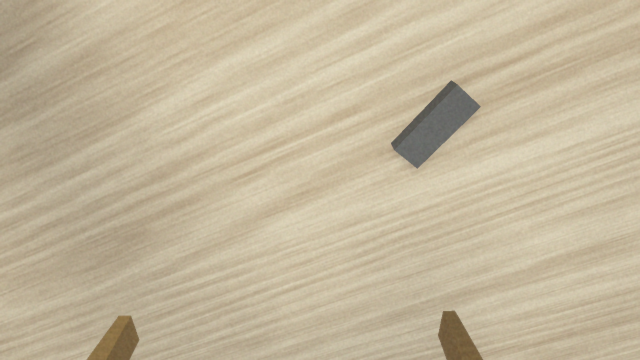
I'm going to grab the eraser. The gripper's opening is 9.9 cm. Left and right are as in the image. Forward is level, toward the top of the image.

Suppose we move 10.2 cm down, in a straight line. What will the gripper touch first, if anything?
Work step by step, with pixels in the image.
Path of the gripper's tip: (288, 325) to (299, 180)
Height above the table: 14.0 cm to 3.9 cm
Nothing is in the way.
Answer: Nothing
